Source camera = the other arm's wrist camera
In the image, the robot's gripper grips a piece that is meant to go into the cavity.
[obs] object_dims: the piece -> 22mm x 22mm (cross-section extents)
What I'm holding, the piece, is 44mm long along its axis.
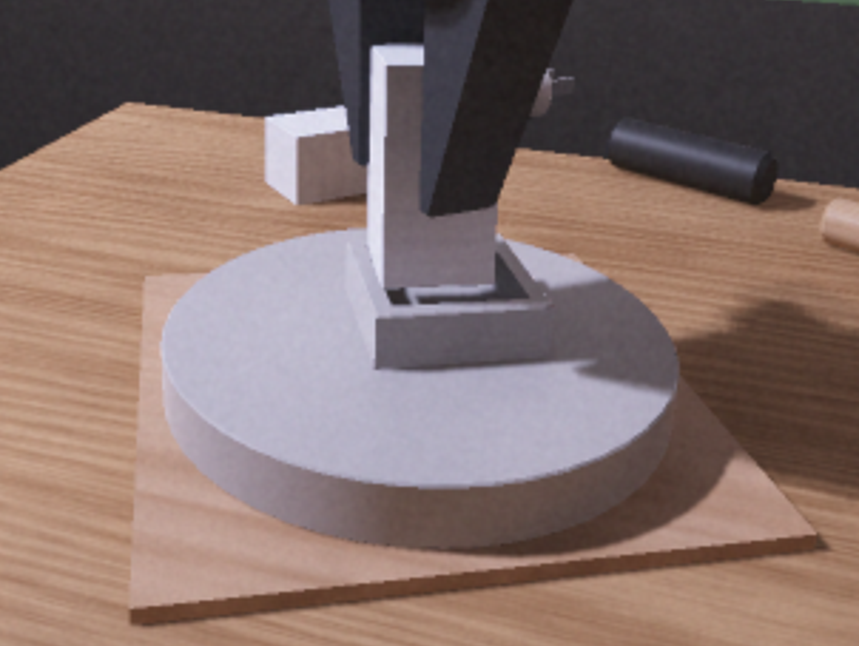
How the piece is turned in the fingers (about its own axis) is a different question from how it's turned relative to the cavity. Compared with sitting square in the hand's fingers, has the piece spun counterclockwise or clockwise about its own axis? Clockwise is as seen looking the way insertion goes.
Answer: Clockwise

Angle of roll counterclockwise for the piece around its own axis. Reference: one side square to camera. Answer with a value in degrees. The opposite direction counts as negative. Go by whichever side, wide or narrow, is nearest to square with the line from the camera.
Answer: +11

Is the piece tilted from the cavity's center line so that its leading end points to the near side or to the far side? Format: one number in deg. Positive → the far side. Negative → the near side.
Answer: -4

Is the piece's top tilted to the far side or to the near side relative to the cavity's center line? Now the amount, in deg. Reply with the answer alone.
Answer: Far side, 4°

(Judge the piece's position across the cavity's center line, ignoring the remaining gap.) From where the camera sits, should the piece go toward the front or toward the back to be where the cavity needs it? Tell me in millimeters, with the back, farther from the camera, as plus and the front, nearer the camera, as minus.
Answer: +2.7 mm

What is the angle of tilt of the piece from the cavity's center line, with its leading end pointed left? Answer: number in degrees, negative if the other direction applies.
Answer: -1
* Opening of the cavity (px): [444, 271]
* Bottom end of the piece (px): [428, 266]
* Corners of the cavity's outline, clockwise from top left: [366, 246], [489, 240], [530, 298], [391, 306]
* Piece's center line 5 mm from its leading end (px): [428, 243]
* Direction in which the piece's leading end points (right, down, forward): [-0.01, 0.96, 0.26]
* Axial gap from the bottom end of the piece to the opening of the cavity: 2.2 mm
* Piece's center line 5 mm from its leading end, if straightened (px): [429, 243]
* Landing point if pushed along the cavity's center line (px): [427, 275]
